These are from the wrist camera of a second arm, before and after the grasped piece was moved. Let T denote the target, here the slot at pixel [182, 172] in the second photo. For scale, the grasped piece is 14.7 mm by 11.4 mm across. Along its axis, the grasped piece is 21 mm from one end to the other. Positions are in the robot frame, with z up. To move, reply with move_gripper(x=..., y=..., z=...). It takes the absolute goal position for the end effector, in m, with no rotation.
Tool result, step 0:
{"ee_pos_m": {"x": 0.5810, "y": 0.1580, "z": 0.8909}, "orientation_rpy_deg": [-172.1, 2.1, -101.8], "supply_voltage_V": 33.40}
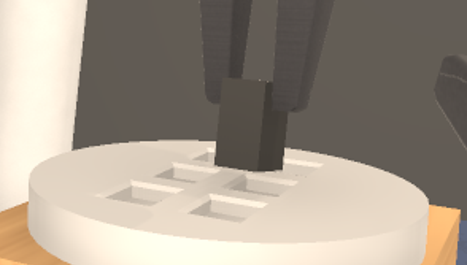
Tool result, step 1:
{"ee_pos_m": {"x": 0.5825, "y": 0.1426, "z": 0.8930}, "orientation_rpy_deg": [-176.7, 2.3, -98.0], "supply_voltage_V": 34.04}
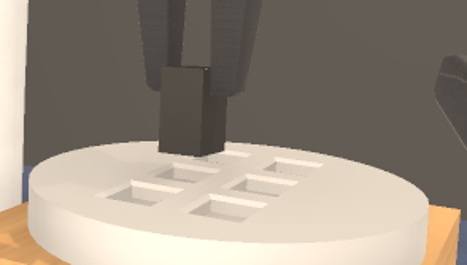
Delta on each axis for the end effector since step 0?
{"x": 0.0015, "y": -0.0154, "z": 0.0021}
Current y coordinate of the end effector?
0.1426
